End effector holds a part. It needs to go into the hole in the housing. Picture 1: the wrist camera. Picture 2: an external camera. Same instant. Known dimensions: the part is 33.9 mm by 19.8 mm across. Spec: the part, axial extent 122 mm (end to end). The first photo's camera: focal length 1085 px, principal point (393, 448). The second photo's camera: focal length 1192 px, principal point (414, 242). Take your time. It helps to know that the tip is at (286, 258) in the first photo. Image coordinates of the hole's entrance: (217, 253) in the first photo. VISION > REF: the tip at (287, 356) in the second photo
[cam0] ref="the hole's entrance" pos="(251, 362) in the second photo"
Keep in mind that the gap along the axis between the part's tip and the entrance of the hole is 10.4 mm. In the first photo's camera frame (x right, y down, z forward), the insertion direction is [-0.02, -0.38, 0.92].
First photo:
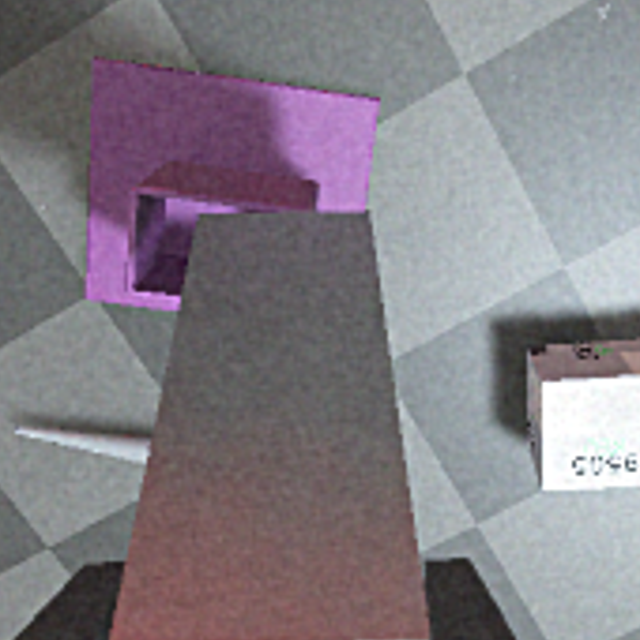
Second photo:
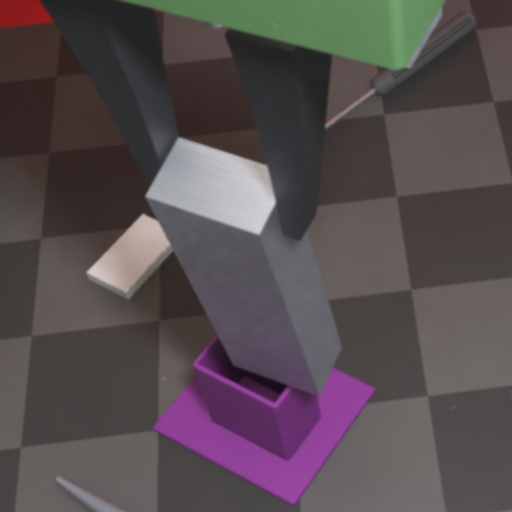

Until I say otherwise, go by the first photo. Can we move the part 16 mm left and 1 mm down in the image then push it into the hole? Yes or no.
No. Swing the part's back end 3° left and 11° up in the image, pivoting on its tip. Roll it 8° clockwise, as seen from its back end. Then make that move, and push it straight in.
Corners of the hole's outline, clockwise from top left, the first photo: (137, 193), (304, 216), (294, 311), (132, 290)
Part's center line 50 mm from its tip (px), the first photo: (283, 382)
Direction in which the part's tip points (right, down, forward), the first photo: [-0.07, -0.56, 0.83]
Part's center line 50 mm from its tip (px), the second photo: (264, 297)
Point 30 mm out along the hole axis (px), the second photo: (239, 314)
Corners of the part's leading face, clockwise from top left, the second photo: (257, 317), (342, 347), (319, 396), (233, 365)
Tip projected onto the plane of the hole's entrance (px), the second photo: (291, 372)
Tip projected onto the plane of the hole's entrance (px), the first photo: (290, 247)

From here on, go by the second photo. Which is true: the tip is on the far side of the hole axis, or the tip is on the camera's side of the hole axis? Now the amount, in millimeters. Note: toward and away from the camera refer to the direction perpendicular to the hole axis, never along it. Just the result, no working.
Camera's side, 9 mm

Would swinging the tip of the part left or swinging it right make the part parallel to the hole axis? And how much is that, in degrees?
Left, 4°

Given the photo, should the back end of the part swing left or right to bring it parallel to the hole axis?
Right

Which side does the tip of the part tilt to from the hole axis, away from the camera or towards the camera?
Away

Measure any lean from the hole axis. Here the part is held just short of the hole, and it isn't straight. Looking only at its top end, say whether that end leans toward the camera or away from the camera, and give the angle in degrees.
Toward the camera, 11°
